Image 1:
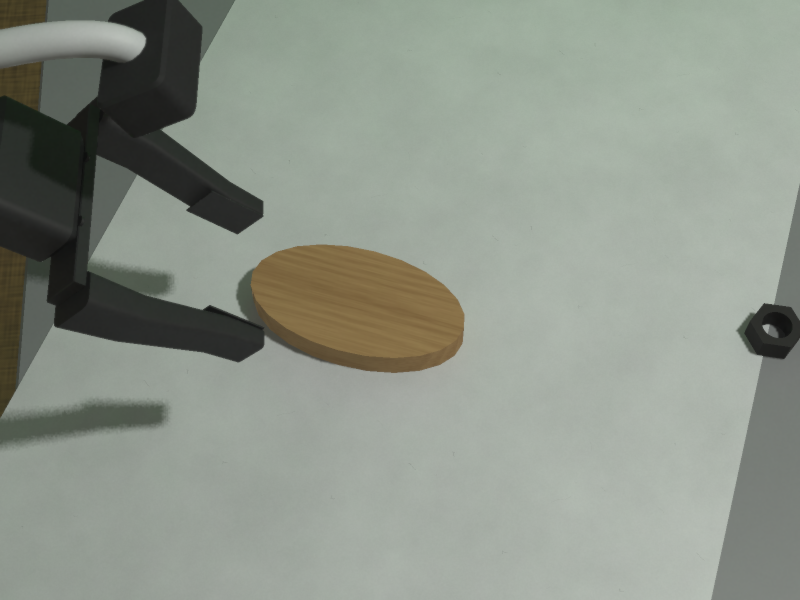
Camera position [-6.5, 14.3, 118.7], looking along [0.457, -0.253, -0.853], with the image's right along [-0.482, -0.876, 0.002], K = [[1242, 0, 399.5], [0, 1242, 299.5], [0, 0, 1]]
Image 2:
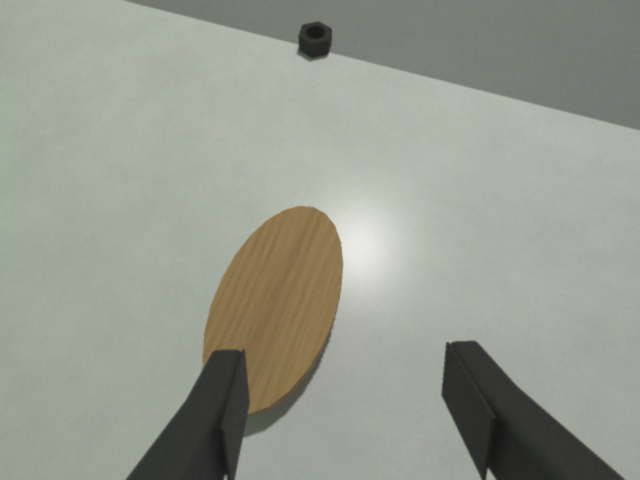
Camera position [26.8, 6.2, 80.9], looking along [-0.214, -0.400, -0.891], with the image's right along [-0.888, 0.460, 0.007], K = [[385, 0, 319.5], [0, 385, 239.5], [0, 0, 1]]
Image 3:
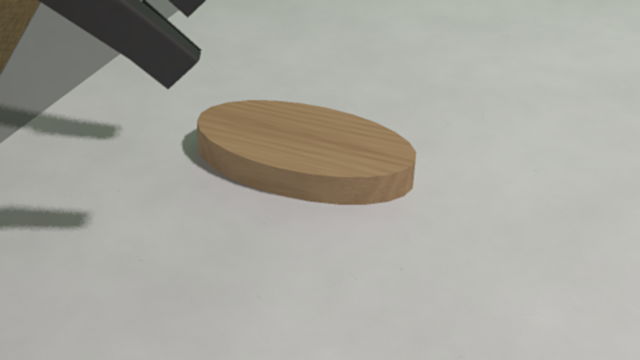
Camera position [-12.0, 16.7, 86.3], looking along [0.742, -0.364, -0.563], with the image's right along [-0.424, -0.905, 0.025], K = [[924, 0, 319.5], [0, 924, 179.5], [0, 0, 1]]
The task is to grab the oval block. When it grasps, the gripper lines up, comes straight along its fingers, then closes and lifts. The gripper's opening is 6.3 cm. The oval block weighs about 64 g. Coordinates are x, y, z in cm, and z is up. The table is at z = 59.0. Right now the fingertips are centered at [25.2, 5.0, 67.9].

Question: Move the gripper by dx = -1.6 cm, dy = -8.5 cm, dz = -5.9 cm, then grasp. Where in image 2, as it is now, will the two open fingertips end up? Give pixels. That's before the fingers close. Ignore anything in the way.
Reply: [233, 232] and [346, 229]

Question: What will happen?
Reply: The fingers miss it, and close on air.

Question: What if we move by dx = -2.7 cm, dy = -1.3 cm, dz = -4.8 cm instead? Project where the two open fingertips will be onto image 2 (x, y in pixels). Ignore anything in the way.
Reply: [308, 336] and [443, 331]

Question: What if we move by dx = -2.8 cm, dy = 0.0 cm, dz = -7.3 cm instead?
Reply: [322, 369] and [446, 364]
